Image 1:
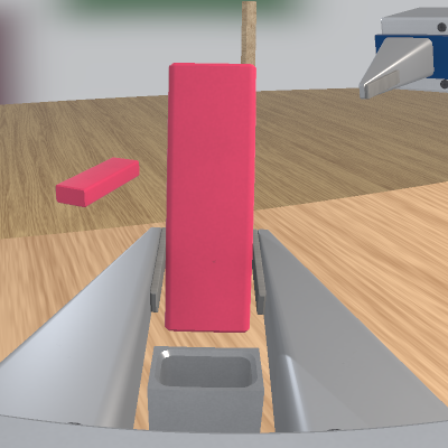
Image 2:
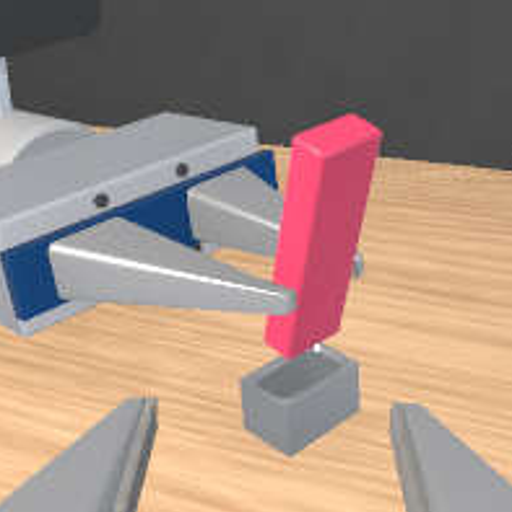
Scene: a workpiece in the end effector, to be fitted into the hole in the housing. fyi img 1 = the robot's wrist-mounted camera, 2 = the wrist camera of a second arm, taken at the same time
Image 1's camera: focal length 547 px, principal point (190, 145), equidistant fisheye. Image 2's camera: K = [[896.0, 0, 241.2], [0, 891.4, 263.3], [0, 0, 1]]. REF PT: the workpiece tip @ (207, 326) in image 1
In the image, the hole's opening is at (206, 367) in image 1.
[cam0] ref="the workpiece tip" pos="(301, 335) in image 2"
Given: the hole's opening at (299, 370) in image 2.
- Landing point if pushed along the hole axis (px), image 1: (206, 364)
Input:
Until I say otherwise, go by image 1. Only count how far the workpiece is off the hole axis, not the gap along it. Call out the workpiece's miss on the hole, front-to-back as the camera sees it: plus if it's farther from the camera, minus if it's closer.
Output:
+1.6 mm
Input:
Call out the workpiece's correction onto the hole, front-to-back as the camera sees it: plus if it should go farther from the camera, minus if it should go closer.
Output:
-1.6 mm
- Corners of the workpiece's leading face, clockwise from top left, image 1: (170, 319), (244, 320), (246, 332), (167, 330)
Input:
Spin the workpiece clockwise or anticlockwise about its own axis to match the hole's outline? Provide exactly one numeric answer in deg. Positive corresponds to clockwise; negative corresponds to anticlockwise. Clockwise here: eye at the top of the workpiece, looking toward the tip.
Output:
0
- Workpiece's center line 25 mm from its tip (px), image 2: (313, 271)
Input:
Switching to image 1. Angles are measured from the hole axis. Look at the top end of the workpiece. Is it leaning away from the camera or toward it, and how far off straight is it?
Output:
Away from the camera, 14 degrees
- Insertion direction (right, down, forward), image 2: [0.07, 0.88, 0.47]
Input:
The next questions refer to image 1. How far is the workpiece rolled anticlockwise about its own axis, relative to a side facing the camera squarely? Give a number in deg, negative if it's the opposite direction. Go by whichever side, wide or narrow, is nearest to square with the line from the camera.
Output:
0
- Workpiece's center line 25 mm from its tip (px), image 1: (209, 236)
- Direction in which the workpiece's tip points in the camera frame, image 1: [-0.02, 1.00, 0.00]
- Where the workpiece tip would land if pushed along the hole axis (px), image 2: (303, 372)
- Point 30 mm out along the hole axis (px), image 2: (295, 286)
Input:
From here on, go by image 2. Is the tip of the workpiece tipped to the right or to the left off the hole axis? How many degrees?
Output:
10 degrees left
